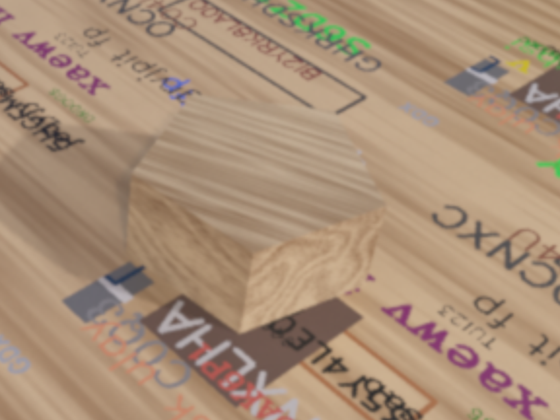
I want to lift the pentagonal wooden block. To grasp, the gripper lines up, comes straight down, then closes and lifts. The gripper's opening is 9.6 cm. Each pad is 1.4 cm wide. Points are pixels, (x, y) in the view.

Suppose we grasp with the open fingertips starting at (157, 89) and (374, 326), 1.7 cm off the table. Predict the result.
It's held firmly, and lifts cleanly.
